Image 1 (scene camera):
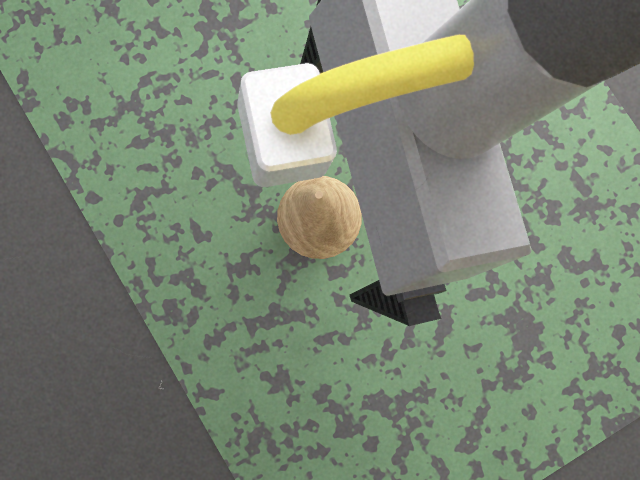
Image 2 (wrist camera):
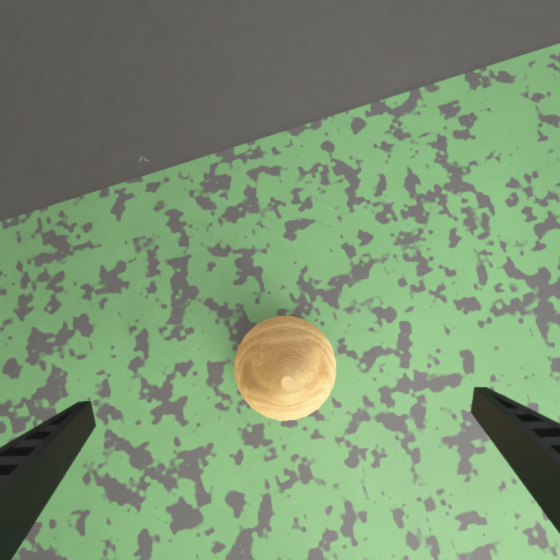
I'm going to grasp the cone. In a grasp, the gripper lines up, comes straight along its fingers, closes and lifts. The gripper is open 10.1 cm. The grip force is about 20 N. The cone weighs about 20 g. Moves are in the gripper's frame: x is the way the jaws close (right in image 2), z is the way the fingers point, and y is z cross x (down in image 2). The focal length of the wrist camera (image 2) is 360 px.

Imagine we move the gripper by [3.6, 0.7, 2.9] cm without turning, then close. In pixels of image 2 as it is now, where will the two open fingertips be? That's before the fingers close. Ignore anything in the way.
[239, 373] and [528, 363]

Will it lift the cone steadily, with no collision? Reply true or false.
true

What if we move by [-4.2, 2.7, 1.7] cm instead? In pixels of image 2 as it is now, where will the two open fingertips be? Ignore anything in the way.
[7, 455] and [311, 444]

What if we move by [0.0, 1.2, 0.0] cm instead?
[101, 450] and [467, 437]

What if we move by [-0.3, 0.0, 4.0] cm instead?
[137, 346] and [409, 336]

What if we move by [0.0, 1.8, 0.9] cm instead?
[117, 446] and [450, 434]

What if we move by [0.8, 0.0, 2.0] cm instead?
[149, 372] and [464, 361]

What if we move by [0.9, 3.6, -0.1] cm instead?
[143, 521] and [490, 508]

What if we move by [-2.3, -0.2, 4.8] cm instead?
[92, 332] and [350, 323]
